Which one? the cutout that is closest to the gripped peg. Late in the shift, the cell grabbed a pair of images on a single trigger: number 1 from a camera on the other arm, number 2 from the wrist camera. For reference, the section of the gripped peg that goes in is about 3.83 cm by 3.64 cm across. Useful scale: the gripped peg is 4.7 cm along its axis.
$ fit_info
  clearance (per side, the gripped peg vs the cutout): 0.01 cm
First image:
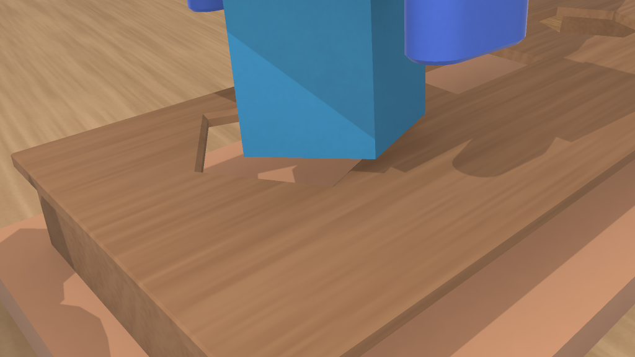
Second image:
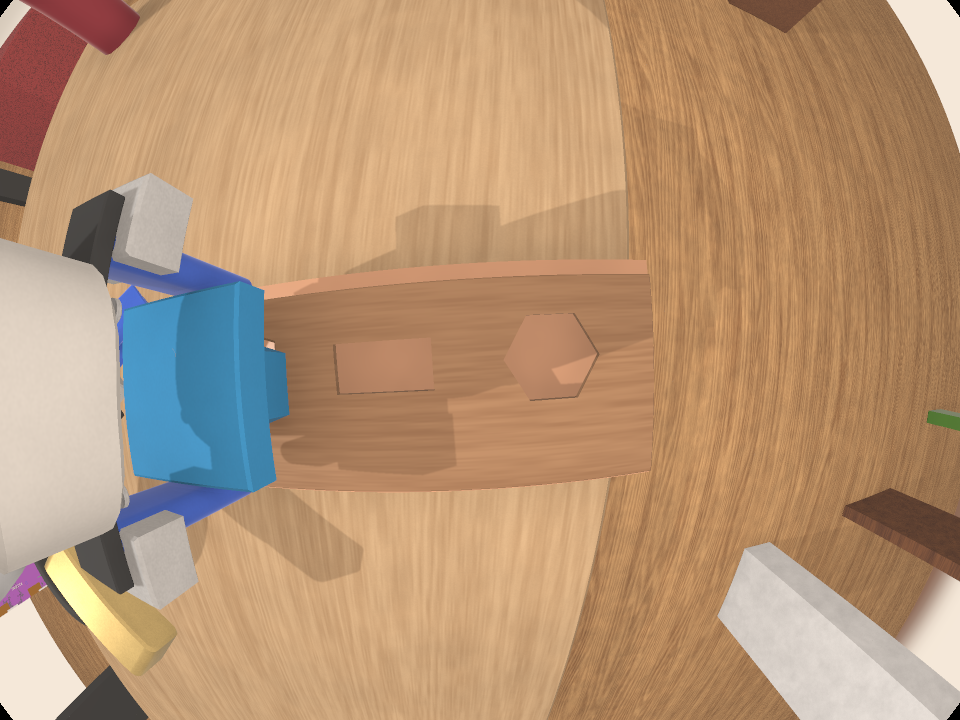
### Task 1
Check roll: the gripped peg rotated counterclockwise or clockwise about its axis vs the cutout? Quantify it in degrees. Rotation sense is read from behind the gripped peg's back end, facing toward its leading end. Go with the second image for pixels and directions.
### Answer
counterclockwise, 1°
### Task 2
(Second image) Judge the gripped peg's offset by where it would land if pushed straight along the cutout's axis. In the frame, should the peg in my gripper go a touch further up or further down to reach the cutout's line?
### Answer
up
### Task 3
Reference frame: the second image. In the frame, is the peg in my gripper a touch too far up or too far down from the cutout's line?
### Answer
down
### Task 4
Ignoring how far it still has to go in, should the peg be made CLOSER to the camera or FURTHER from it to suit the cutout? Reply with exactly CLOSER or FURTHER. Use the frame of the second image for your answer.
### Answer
FURTHER
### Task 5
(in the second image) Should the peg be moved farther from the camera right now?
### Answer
Yes
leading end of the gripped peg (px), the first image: x=325, y=124
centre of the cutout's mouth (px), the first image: x=287, y=136
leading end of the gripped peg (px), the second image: x=254, y=385
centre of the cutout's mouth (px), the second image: x=243, y=375
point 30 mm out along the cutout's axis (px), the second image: x=196, y=384
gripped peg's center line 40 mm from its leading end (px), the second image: x=186, y=389
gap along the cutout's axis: 0.21 cm
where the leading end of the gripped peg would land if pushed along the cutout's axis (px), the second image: x=256, y=385
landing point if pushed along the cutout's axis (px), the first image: x=325, y=133
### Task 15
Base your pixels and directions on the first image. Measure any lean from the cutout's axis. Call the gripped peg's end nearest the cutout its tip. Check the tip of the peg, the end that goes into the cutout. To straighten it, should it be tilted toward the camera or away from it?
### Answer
Away from it
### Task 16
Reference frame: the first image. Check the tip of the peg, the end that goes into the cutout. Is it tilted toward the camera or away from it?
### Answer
Toward the camera
